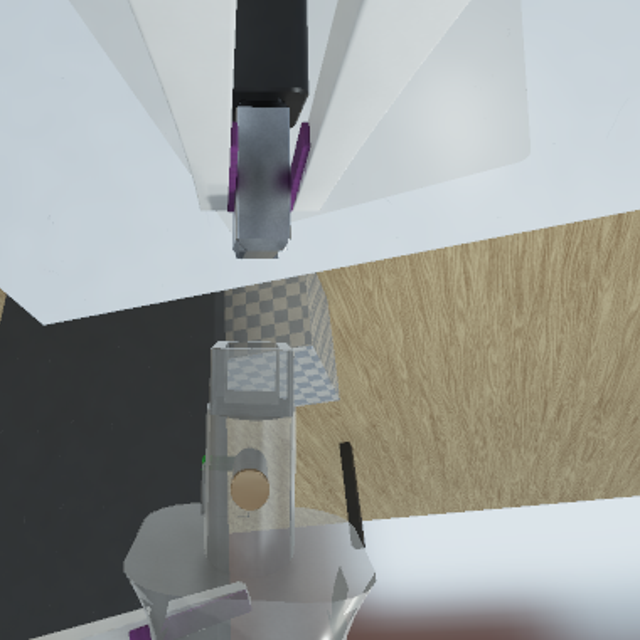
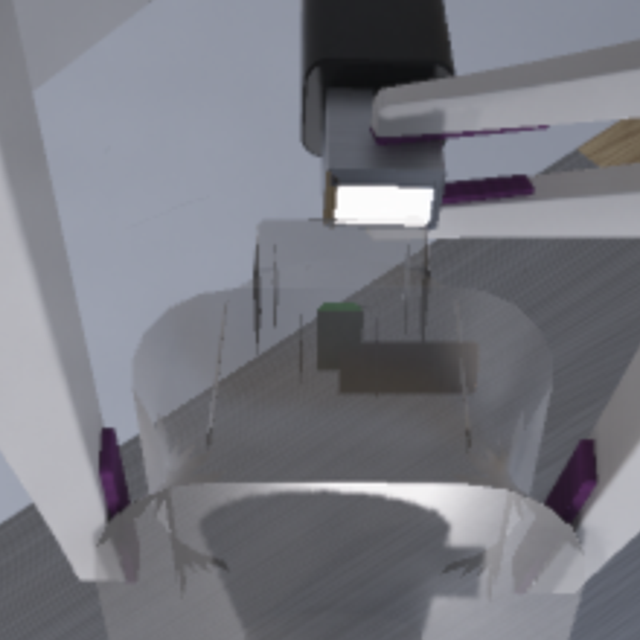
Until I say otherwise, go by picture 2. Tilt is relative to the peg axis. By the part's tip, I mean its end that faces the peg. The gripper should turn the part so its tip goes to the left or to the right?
So the tip goes to the left.
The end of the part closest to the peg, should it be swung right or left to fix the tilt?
It should be swung left.
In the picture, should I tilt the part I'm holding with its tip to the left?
Yes
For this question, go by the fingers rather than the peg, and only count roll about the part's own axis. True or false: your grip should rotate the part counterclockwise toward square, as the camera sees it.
False
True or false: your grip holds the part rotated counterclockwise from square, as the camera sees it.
True
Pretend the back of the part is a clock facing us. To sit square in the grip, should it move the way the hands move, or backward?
It should move the way the hands move, 3.5°.
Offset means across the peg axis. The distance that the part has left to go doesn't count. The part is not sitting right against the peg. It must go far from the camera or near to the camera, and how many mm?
Far from the camera, by 2.1 mm.
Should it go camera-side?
No.
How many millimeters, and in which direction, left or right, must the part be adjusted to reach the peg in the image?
7.0 mm, right
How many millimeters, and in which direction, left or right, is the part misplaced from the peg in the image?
7.0 mm, left
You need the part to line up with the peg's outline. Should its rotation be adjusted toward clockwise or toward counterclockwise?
It should be adjusted toward clockwise.
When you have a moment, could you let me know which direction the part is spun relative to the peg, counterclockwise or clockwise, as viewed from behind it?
Counterclockwise
